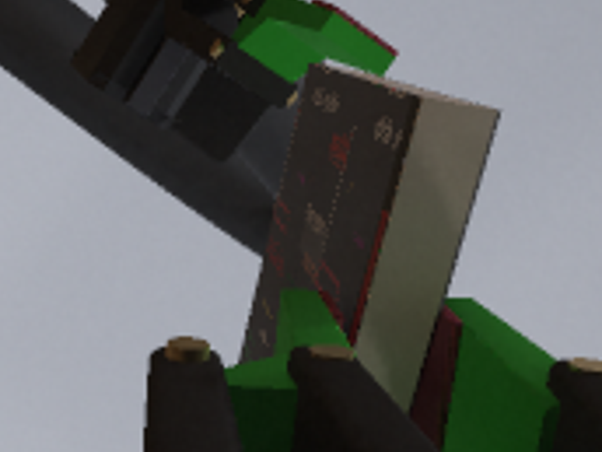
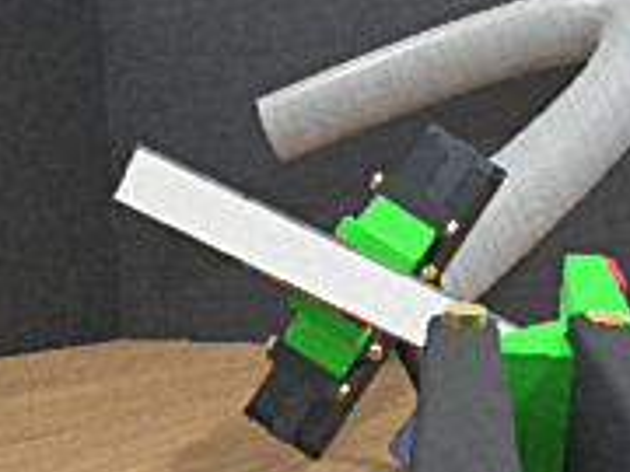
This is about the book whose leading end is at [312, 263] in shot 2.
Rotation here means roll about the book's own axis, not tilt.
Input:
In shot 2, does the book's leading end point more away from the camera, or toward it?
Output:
toward

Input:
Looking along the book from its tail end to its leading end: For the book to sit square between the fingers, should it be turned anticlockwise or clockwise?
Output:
anticlockwise

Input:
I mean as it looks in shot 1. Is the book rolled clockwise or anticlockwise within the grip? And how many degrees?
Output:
clockwise, 8°

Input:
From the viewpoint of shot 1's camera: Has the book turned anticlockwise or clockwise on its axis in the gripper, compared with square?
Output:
clockwise

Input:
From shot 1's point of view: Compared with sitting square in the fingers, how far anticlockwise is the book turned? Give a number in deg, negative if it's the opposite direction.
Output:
-8
